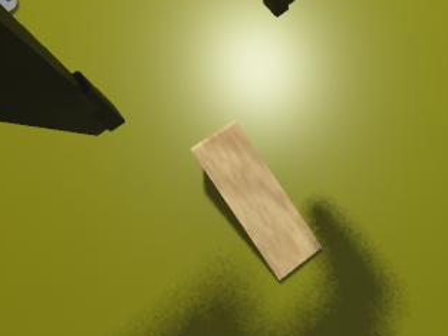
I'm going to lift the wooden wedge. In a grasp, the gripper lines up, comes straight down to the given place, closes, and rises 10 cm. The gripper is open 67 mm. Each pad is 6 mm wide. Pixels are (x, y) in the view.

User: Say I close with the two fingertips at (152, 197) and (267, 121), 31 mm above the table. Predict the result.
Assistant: The fingers miss it, and close on air.
